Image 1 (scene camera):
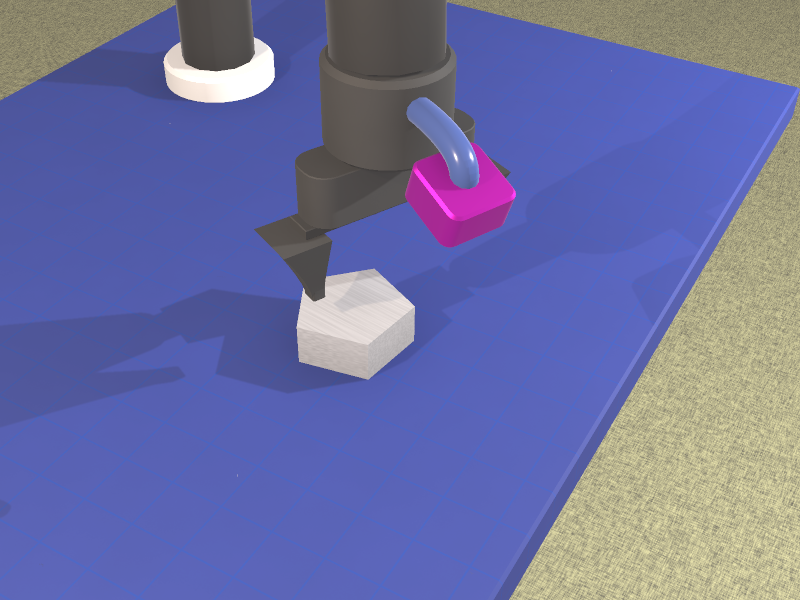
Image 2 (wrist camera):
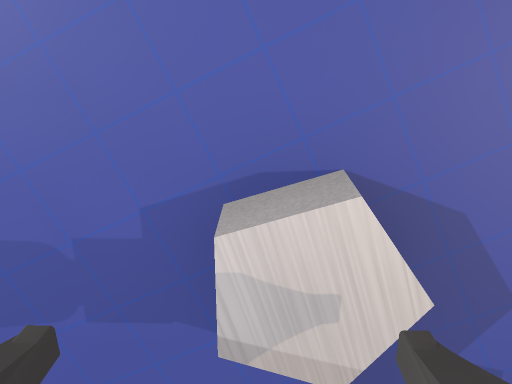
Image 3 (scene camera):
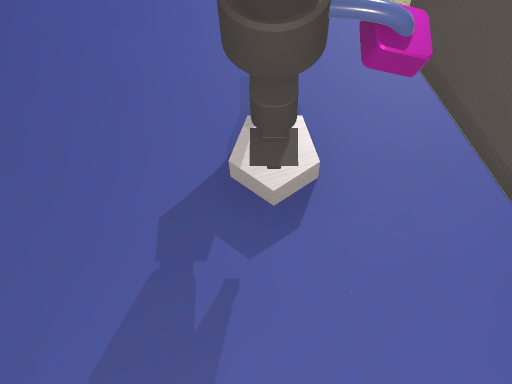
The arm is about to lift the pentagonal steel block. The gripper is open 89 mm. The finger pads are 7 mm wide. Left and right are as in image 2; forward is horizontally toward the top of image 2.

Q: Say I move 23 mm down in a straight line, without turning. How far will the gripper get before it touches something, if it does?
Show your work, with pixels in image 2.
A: Path of the gripper's tip: (225, 342) to (232, 292)
Height above the table: 44 mm to 21 mm
After 18 mm, a finger hits the pentagonal steel block at (379, 315).
Answer: About 18 mm
